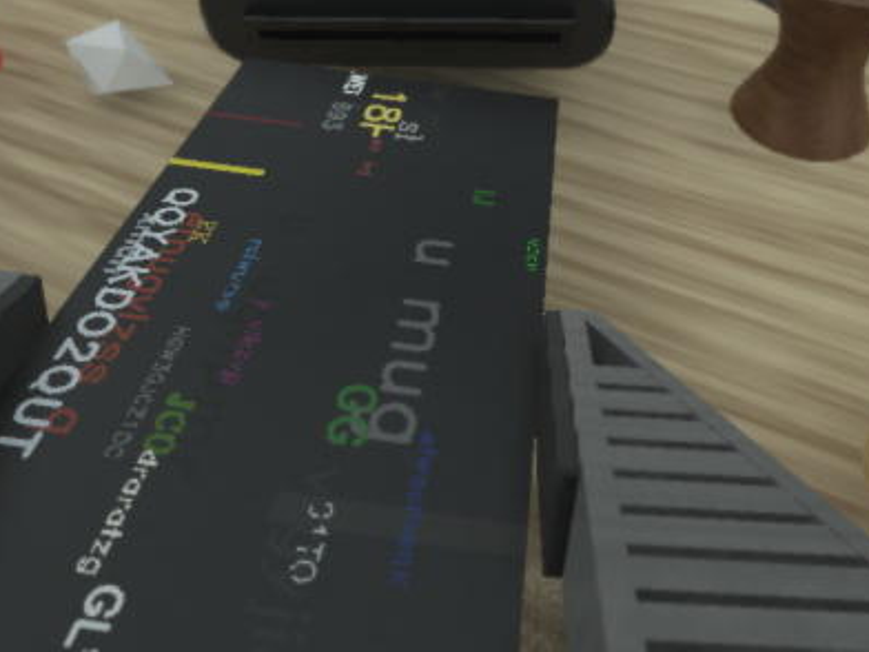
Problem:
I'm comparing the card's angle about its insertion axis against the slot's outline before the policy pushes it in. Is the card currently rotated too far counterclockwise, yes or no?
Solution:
No.
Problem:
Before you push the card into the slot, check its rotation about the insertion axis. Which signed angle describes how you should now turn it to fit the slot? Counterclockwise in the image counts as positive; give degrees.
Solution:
+5°
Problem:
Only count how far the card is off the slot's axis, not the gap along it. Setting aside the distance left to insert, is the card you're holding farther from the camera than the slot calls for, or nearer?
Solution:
Farther
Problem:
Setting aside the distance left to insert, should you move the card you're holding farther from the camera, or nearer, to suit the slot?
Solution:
Nearer
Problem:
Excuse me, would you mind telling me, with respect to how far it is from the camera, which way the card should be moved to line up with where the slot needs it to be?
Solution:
Nearer the camera
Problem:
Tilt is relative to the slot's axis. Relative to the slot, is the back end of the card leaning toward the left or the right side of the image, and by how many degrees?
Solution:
Toward the left side, 5 degrees
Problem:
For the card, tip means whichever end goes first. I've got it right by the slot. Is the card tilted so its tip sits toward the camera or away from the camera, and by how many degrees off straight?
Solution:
Tip away from the camera, 2°
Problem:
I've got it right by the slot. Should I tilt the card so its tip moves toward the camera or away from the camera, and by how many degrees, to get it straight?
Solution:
Tip toward the camera, 2°
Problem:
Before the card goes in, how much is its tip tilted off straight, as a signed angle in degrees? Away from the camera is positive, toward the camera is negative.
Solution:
+2°
